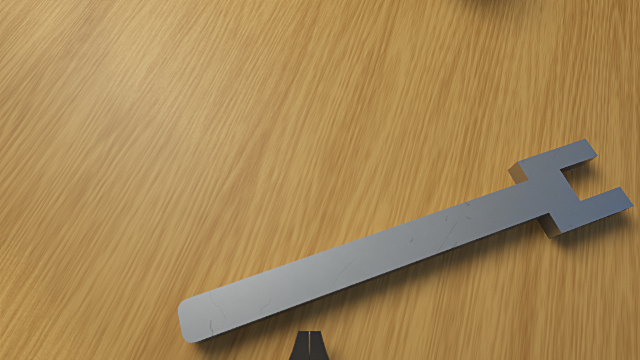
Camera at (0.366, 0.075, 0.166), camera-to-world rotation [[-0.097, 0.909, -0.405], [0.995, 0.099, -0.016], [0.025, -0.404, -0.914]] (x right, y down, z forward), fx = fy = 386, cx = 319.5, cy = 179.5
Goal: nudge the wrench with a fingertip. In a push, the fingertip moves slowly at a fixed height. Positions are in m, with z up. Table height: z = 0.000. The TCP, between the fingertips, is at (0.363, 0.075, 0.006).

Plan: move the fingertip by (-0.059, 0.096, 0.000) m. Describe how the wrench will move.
It slides along with almost no turn.

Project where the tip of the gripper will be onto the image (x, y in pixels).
(541, 222)
